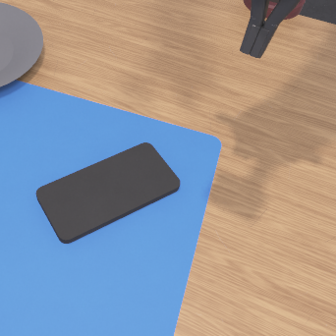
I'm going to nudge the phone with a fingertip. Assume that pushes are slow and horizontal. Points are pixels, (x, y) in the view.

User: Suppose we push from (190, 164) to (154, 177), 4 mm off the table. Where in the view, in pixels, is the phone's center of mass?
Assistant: (109, 189)

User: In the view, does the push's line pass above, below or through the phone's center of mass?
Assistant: Through it

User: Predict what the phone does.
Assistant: It slides along with almost no turn.
